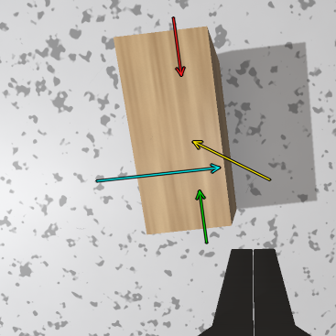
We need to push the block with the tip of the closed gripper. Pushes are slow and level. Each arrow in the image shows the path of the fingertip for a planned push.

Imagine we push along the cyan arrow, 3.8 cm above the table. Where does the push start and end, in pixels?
From (96, 181) to (219, 167)

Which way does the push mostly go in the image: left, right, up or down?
right

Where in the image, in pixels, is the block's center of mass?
(186, 139)

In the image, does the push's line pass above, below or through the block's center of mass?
Below it

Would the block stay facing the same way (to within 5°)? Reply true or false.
false
